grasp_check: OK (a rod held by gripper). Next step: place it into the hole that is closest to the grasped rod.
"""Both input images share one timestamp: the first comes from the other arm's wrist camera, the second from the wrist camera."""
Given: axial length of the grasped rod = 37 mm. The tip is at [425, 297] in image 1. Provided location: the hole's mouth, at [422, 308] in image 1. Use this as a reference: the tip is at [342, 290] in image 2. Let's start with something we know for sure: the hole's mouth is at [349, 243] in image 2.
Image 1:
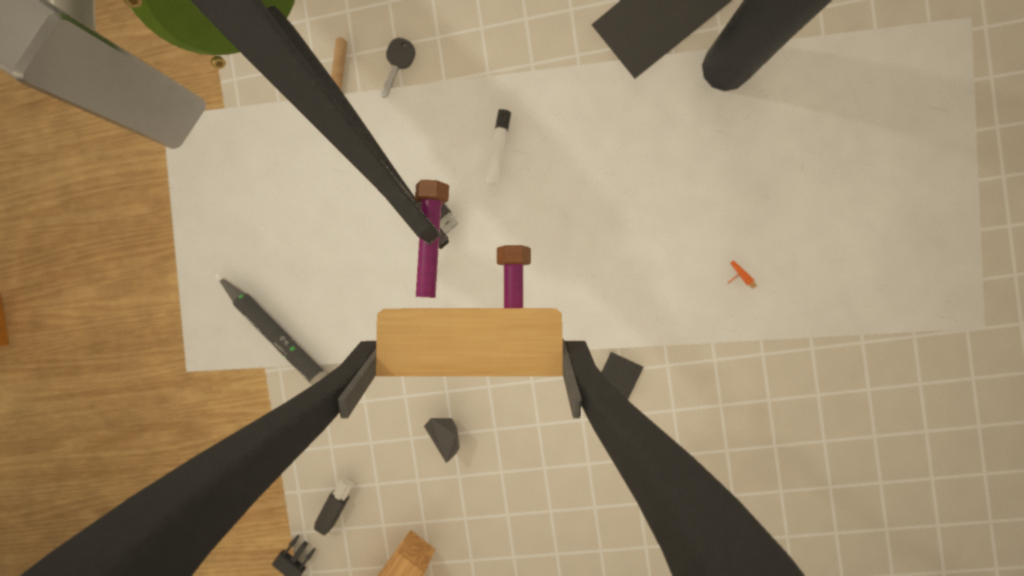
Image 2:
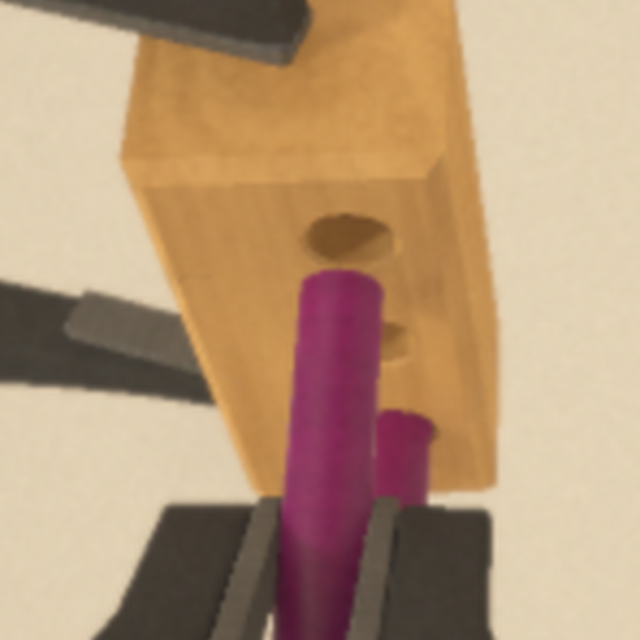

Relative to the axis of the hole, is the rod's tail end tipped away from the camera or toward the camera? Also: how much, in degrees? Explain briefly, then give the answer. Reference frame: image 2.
If it were straight, the rod would be seen about 57° from end-on
It's seen about 60° from end-on
Its tail end leans 60 - 57 = 3° away from the camera, so its tip points toward the camera
So: away, 3 degrees
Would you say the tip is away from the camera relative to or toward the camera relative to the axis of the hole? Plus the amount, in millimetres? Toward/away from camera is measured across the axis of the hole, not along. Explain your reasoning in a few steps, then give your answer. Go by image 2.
Image 2: tip at [342, 290], hole at [349, 243]
Image 1: tip at [425, 297], hole at [422, 308]
Let g be the gap along the axis, d the offset away from image 2's camera, and s the offset to the right in image 2
s ≈ -0.3 mm
In image 2 it looks 3.6 mm out along the axis: 0.82 g + 0.57 d = 3.6
In image 1 it looks 1.0 mm across the axis (right is positive): 0.92 d + 0.39 s = 1.0
Solving: g = 3.5 mm, d = 1.2 mm
So: away, 1.2 mm
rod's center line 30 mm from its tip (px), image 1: [431, 204]
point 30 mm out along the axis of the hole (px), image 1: [422, 215]
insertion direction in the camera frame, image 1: [0.00, 1.00, -0.04]
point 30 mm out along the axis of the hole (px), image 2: [323, 612]
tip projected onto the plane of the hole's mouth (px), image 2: [344, 252]
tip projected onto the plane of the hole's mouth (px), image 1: [425, 308]
